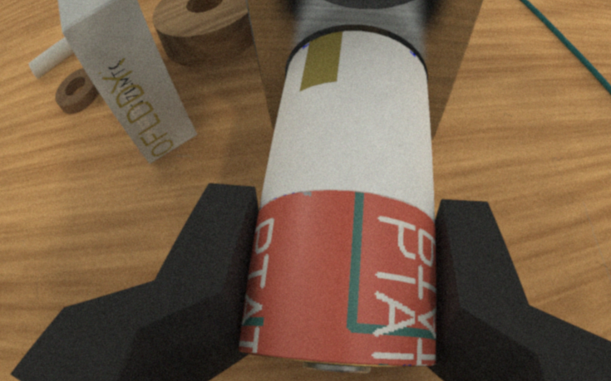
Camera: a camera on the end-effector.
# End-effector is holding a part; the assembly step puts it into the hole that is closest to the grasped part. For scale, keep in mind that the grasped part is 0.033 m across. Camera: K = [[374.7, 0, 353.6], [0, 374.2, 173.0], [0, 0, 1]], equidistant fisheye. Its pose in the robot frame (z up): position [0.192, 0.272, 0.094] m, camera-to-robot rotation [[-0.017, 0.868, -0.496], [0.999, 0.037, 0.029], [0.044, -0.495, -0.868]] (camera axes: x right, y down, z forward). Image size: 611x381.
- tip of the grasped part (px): [356, 83]
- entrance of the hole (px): [356, 80]
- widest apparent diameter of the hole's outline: 143 px
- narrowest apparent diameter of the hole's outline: 99 px
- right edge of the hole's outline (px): [426, 86]
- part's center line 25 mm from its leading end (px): [349, 176]
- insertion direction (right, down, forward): [0.05, -0.87, 0.50]
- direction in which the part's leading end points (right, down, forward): [0.06, -0.87, 0.48]

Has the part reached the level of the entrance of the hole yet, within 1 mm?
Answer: yes
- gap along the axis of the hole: 0.4 mm
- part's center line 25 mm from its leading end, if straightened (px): [350, 175]
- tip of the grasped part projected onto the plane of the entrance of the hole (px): [356, 82]

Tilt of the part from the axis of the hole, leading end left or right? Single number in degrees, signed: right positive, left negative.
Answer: 0

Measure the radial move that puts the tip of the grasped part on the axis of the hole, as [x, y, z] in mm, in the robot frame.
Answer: [0.0, -0.2, 0.4]

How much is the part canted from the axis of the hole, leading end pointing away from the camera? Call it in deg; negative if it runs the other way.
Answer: -1

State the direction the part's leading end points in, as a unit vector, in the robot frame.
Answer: [-1.00, 0.04, 0.02]
